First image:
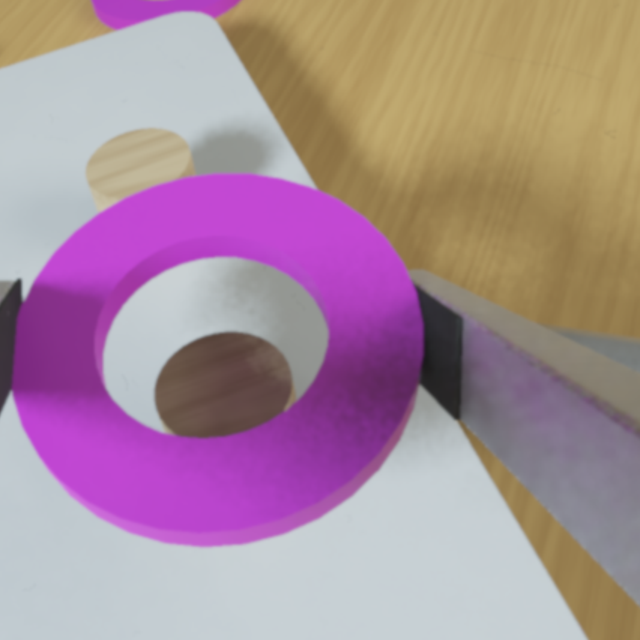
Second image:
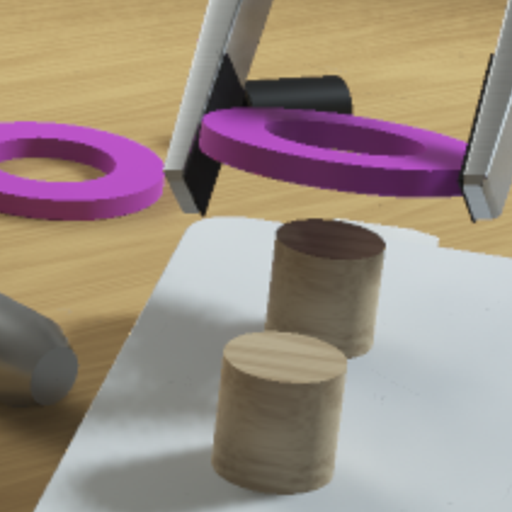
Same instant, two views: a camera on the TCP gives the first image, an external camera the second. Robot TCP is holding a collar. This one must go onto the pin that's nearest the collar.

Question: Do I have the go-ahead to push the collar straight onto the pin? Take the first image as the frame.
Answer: No. Swing the collar's top 9° away from the camera, pivoting on its lower end. Move the collar 4.2 mm away from the camera. Then push it straight on.
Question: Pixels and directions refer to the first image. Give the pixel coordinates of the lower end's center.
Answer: [214, 349]
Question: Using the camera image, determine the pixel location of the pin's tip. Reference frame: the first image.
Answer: [222, 385]
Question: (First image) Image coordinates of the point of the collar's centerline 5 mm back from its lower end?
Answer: [209, 330]
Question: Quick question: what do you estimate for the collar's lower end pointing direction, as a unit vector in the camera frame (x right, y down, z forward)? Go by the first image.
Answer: [0.18, 0.59, 0.79]
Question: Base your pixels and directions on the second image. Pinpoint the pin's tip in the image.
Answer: [330, 238]
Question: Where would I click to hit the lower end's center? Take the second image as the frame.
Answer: [341, 164]
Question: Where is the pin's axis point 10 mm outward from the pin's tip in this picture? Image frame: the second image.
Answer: [336, 187]
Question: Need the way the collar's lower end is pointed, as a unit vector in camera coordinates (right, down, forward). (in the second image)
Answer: [-0.14, 0.98, 0.13]
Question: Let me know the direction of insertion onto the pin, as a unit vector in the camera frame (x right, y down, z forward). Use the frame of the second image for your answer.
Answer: [-0.12, 0.95, 0.28]
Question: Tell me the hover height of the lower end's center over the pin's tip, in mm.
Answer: 13.1 mm
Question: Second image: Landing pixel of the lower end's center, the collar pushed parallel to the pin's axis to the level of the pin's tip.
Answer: [333, 231]
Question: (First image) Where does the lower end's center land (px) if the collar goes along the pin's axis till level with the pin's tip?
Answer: [230, 407]
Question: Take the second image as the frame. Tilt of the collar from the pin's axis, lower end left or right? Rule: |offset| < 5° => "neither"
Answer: neither
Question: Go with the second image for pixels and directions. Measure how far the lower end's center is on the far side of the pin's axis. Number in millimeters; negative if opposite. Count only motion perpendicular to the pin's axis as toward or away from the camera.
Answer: 4.2
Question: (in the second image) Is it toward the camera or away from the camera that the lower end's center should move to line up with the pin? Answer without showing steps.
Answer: toward
